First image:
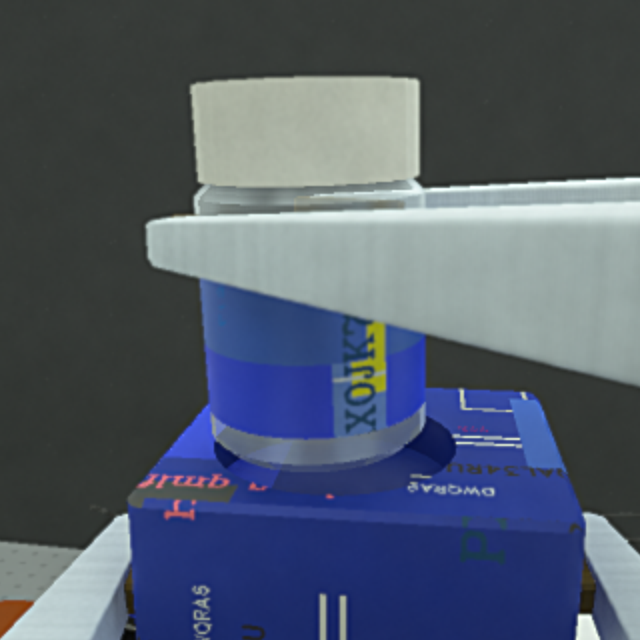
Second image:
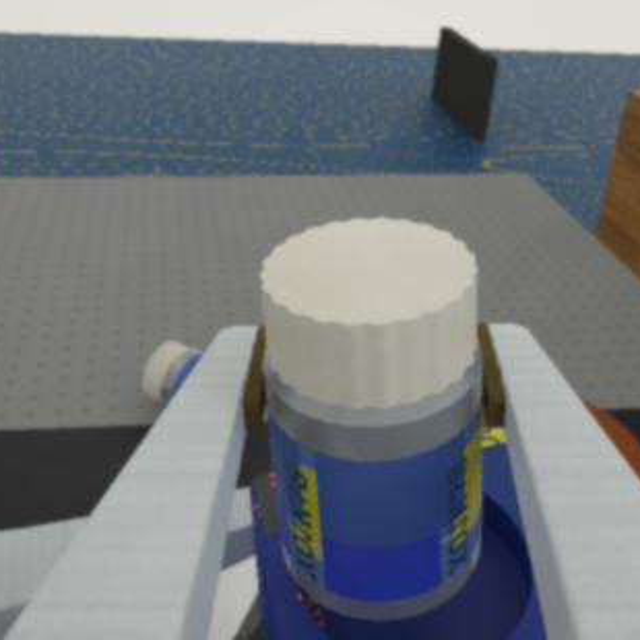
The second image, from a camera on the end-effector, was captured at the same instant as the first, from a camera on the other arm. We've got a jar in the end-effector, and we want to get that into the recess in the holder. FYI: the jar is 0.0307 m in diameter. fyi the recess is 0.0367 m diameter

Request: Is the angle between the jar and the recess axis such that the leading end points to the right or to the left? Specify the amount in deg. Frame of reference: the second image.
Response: Right, 2 deg
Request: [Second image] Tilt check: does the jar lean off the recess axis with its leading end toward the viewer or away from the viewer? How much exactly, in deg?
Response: Toward, 1 deg
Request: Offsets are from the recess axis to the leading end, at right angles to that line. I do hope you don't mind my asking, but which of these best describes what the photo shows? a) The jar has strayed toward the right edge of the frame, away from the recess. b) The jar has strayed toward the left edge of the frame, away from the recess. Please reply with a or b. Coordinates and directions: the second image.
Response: b
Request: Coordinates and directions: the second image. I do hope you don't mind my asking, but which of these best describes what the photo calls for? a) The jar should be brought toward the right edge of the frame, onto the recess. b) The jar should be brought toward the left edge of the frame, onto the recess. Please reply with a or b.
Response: a
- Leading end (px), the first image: (319, 431)
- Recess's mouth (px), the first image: (335, 440)
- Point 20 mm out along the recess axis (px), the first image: (336, 312)
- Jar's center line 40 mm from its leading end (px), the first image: (308, 151)
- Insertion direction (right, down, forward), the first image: [-0.01, 0.97, 0.24]
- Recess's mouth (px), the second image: (413, 557)
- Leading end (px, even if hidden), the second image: (381, 540)
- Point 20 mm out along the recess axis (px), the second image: (414, 457)
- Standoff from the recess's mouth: 3.2 mm
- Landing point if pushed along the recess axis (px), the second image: (381, 555)
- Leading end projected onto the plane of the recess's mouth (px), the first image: (319, 451)
